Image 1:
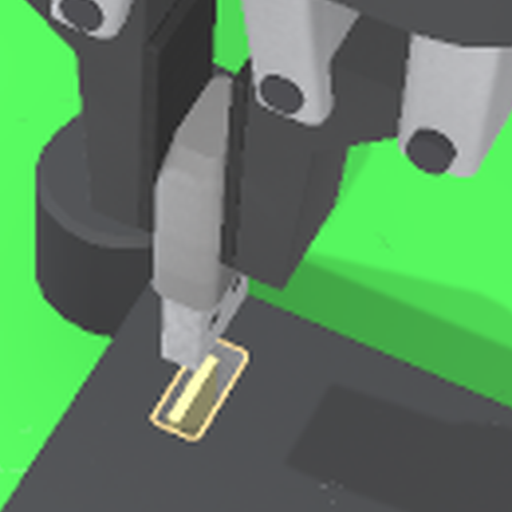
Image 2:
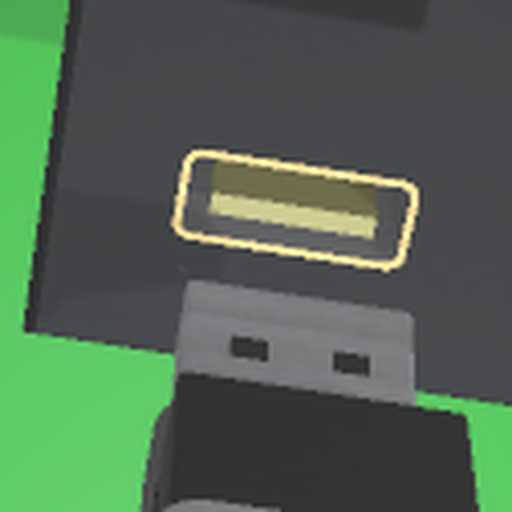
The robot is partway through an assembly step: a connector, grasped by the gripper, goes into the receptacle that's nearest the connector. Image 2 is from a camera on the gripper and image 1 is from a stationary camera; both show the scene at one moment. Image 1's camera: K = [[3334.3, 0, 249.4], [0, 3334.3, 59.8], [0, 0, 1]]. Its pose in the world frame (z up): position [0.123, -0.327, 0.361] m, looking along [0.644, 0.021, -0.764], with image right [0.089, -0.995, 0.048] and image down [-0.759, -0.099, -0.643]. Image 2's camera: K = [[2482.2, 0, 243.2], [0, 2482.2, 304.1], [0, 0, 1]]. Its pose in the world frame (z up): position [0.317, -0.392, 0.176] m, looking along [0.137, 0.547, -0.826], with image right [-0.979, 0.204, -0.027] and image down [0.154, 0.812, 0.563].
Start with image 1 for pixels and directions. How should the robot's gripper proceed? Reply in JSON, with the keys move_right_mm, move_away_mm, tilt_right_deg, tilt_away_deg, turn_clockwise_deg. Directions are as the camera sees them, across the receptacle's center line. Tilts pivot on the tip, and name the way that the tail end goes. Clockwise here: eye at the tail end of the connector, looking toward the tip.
{"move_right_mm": 0.0, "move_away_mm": 0.0, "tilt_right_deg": 0, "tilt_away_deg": 0, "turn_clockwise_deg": 0}
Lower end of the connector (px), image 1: (204, 324)
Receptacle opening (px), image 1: (200, 387)
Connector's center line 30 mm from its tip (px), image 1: (215, 152)
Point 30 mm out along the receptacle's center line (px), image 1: (210, 222)
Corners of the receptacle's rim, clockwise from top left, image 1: (205, 336), (246, 354), (195, 438), (153, 420)
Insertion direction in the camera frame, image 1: [-0.05, 0.64, 0.76]
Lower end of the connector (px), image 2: (293, 327)
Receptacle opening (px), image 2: (295, 210)
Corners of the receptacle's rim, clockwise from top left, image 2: (193, 154), (413, 189), (395, 264), (179, 230)
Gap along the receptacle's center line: 11.8 mm
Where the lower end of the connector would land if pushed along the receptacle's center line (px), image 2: (295, 210)
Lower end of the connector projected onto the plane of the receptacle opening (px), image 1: (200, 387)
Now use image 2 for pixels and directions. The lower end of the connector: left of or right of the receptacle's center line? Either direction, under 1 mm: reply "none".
none
